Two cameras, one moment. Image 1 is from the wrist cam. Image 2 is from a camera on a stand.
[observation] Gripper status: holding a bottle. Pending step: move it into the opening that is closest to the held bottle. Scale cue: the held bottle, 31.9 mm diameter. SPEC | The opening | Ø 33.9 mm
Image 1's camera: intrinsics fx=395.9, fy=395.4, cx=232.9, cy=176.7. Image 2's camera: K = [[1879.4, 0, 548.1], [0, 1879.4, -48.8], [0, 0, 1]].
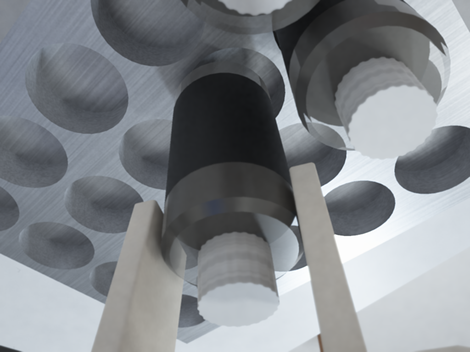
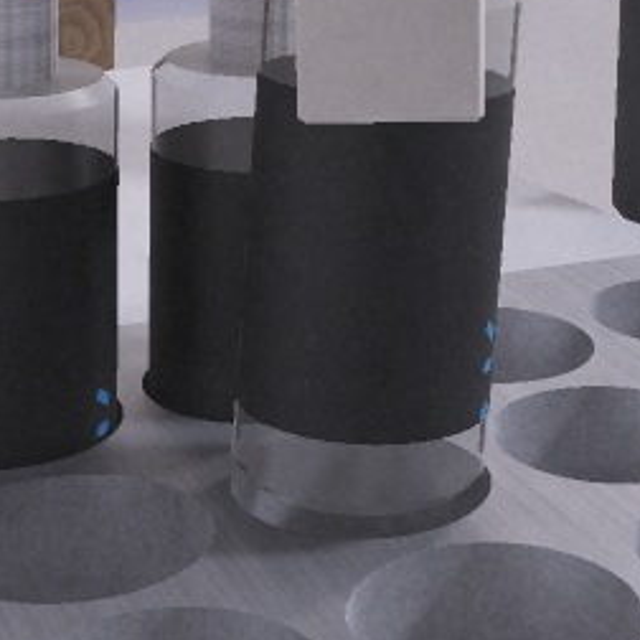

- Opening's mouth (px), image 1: (235, 95)
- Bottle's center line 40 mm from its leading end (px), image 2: (380, 162)
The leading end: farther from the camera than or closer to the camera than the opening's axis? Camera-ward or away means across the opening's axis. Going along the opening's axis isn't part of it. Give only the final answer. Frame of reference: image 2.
Closer
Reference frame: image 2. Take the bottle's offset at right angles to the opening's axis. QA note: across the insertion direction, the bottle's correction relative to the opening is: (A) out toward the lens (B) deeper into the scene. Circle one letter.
B
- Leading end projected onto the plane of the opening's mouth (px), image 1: (222, 98)
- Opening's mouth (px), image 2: (361, 479)
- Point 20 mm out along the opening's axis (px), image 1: (236, 127)
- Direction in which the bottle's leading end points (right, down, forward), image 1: [-0.06, -0.66, 0.75]
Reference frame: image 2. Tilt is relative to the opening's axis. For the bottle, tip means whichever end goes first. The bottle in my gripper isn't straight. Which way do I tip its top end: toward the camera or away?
Toward the camera.
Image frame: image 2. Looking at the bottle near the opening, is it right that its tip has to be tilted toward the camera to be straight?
No
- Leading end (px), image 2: (357, 470)
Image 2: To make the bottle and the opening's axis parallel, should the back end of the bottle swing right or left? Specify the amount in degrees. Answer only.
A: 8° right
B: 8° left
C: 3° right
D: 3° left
D
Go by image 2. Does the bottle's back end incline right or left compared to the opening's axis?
Right
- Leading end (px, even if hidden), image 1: (222, 103)
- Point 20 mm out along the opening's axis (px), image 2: (366, 332)
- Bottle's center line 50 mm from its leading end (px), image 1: (230, 210)
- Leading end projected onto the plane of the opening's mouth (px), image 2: (357, 495)
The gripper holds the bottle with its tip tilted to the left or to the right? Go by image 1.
The tip is tilted to the left.
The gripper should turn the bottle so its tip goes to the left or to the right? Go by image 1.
So the tip goes to the right.
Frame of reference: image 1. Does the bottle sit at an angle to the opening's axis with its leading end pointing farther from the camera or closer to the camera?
Closer
